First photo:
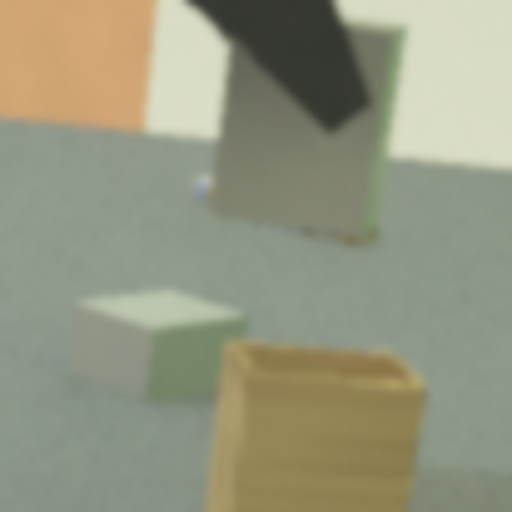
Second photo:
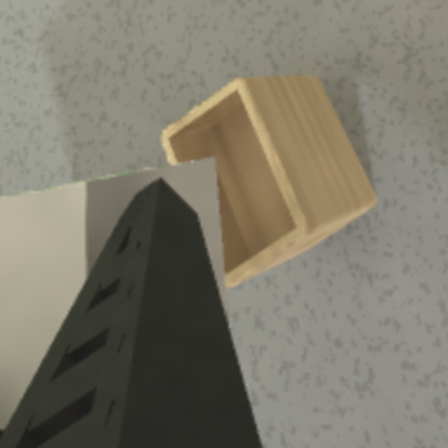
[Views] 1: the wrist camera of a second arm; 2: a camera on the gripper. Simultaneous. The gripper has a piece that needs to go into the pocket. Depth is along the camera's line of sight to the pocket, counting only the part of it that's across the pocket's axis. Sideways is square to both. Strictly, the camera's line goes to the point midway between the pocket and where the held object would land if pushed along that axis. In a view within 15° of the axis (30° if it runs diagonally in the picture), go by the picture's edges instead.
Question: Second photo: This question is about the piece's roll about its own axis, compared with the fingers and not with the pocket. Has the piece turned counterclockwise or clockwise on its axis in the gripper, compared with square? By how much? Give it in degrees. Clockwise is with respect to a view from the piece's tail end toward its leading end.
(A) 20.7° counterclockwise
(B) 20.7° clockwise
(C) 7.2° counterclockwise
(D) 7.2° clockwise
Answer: B

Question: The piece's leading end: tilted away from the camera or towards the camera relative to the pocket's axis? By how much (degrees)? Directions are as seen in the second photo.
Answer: 0.0°

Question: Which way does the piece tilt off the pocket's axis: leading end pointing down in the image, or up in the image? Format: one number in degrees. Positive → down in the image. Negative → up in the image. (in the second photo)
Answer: 0.0

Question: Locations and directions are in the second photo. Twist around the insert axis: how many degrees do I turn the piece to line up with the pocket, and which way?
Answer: 20.7°, counterclockwise

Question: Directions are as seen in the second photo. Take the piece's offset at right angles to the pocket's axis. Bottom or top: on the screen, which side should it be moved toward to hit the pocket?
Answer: top

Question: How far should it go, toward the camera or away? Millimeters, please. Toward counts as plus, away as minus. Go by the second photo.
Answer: -2 mm

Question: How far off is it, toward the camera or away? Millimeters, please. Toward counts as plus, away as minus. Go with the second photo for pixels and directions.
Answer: +2 mm
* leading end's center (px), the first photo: (294, 220)
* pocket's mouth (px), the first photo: (325, 363)
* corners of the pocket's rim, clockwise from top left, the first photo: (237, 343), (390, 355), (416, 383), (255, 371)
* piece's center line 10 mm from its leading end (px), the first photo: (305, 138)
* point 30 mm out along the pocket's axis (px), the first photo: (359, 127)
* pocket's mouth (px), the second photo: (228, 180)
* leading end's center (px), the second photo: (179, 250)
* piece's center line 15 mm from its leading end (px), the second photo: (98, 280)
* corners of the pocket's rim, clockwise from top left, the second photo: (167, 138), (237, 88), (296, 227), (219, 279)
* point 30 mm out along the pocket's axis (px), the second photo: (93, 214)
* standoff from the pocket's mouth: 18 mm
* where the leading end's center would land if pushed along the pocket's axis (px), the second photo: (251, 224)
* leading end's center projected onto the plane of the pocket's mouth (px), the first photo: (275, 360)
